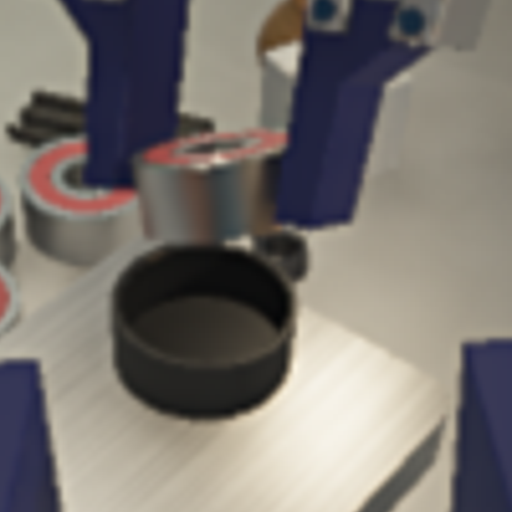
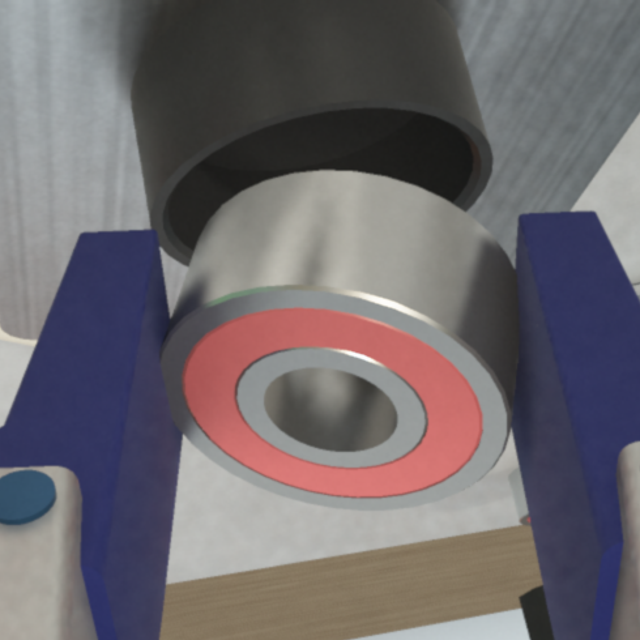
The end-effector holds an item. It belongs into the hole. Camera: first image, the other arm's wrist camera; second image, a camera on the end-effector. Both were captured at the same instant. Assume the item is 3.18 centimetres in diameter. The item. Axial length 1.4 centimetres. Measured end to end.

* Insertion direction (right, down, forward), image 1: [-0.06, 0.65, 0.75]
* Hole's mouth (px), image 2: [323, 201]
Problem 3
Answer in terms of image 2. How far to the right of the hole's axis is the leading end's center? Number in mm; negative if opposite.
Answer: 1.0
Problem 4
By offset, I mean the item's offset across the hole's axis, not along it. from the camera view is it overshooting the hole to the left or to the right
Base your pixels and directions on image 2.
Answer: to the right
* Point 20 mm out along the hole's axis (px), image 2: [362, 375]
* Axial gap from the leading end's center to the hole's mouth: 14.6 mm
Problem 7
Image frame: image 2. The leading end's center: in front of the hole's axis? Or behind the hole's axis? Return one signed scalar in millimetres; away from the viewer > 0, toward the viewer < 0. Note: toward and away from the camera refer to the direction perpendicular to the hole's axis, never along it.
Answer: -7.0
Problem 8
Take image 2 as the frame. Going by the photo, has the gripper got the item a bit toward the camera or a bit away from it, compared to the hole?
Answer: A bit toward the camera, 7.0 mm.
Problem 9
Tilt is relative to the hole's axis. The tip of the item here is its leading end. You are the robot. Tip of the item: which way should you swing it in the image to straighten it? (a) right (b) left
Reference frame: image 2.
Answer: b
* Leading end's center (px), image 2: [355, 296]
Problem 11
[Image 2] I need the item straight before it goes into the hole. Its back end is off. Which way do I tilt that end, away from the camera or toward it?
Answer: Away from the camera.
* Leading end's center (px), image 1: [226, 221]
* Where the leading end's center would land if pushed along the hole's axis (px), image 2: [326, 166]
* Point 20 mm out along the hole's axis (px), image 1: [208, 218]
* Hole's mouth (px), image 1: [205, 300]
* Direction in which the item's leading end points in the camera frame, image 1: [0.13, 0.91, 0.40]
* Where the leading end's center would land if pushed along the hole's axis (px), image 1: [223, 279]
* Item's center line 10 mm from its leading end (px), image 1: [218, 168]
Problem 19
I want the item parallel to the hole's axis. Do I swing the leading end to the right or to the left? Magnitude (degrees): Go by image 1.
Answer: Left, 11°
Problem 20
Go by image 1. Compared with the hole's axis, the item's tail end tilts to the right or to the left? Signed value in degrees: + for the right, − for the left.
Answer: -11
